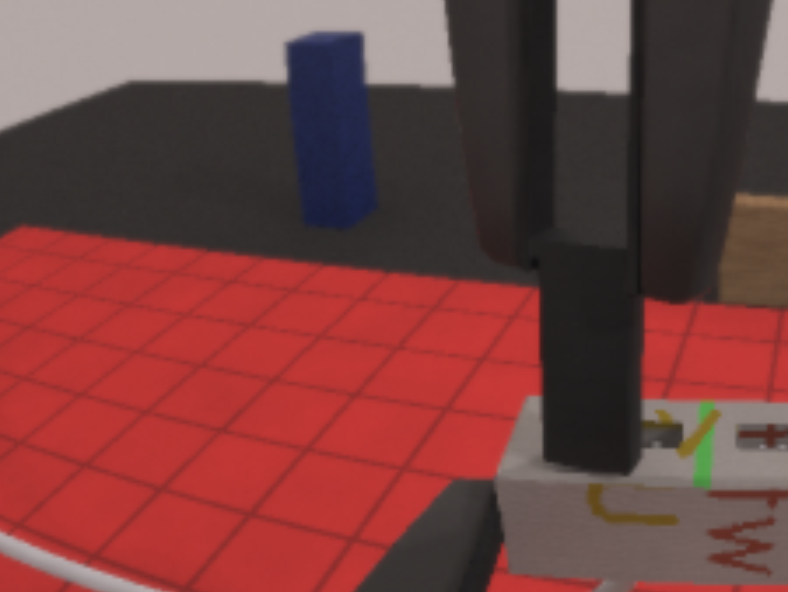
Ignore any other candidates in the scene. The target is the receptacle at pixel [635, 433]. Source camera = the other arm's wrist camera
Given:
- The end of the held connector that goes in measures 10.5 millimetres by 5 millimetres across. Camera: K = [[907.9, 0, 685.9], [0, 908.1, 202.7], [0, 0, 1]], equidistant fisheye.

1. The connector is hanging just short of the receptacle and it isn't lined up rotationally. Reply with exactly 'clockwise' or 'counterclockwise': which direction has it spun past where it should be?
clockwise

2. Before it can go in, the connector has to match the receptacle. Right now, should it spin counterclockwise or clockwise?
counterclockwise

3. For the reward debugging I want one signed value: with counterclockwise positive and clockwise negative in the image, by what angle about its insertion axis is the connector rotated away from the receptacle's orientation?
-11.7°

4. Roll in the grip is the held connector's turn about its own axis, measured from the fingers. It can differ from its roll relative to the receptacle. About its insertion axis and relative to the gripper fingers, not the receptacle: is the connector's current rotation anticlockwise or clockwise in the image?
anticlockwise

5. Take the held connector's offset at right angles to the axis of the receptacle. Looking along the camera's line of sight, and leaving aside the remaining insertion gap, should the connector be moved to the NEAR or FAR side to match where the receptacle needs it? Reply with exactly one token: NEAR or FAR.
FAR

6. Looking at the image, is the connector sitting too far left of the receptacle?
Yes

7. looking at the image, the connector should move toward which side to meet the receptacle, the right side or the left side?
the right side

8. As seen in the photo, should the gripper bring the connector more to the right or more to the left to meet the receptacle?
It should bring it more to the right.

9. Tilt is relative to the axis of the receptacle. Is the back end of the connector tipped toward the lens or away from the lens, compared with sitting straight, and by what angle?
Away from the lens, 7.5°

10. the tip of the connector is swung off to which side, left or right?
left
